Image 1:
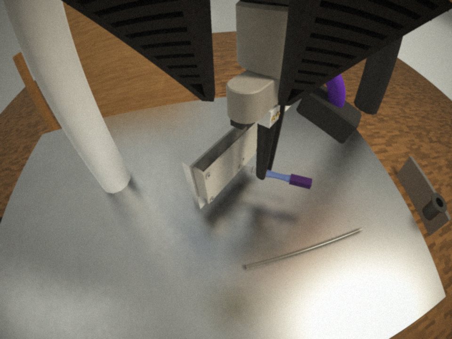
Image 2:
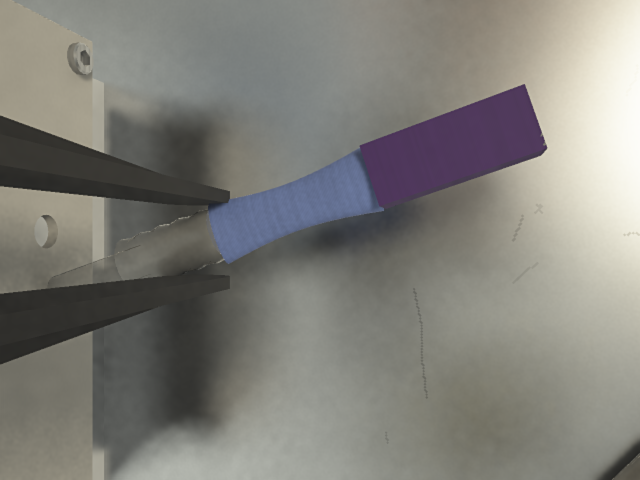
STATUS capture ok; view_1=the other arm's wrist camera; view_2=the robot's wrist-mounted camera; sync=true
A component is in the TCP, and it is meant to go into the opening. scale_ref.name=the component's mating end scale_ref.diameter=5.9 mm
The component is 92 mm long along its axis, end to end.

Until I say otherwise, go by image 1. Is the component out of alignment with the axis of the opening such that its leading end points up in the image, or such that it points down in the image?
down

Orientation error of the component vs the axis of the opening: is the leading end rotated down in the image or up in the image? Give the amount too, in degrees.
down, 14 degrees

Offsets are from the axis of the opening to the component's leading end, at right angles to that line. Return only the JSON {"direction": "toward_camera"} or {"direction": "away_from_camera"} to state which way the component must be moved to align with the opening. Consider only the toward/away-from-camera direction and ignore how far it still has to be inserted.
{"direction": "away_from_camera"}

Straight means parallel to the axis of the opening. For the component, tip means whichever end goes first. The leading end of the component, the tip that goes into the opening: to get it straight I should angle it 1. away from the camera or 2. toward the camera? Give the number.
1

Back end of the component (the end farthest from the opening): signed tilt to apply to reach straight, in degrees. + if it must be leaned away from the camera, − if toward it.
-12°

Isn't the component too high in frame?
No
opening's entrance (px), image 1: (242, 160)
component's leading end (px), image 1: (239, 166)
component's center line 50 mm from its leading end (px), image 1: (278, 176)
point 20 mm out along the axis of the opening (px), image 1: (256, 166)
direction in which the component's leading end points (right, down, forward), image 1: [-0.94, -0.23, 0.23]
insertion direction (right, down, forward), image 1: [-0.80, -0.44, 0.42]
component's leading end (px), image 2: (58, 290)
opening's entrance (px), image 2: (46, 231)
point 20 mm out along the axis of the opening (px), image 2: (138, 231)
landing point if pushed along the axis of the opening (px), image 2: (47, 290)
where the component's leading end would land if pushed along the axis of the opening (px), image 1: (237, 165)

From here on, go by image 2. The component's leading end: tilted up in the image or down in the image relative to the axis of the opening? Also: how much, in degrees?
down, 18 degrees

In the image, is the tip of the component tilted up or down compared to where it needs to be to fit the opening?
down
